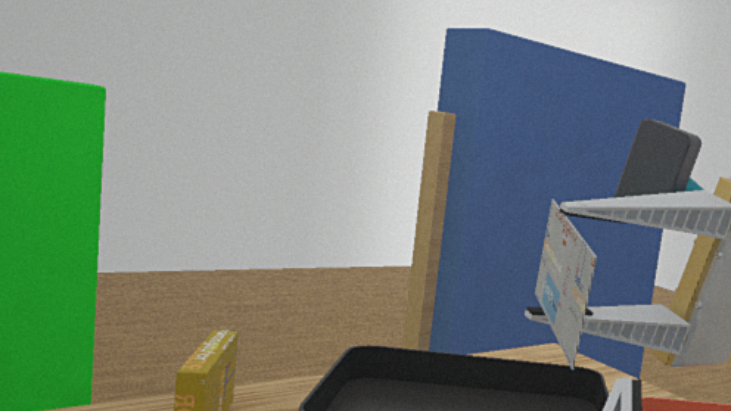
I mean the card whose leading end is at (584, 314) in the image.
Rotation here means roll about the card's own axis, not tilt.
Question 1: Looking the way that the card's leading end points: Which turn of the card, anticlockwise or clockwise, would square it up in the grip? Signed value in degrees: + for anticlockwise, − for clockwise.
+8
